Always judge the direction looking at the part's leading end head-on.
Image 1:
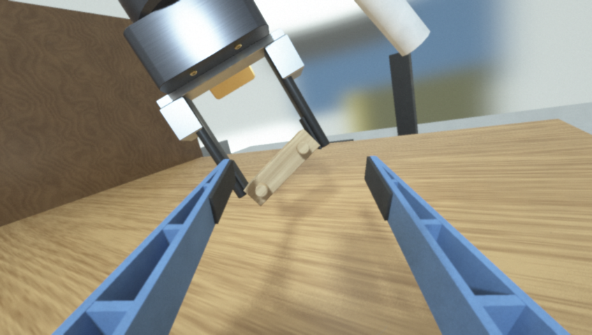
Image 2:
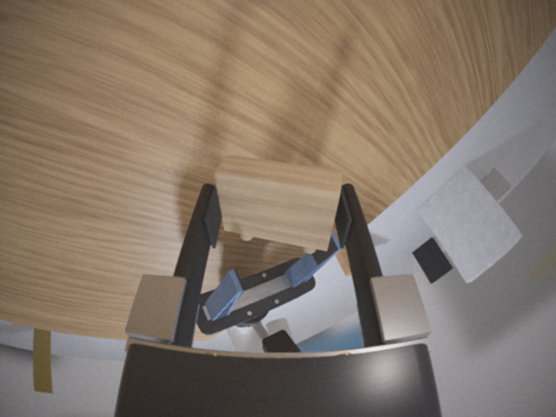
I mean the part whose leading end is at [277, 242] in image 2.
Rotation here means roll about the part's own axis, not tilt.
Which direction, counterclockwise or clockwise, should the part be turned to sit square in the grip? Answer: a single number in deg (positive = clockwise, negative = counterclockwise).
+14.4
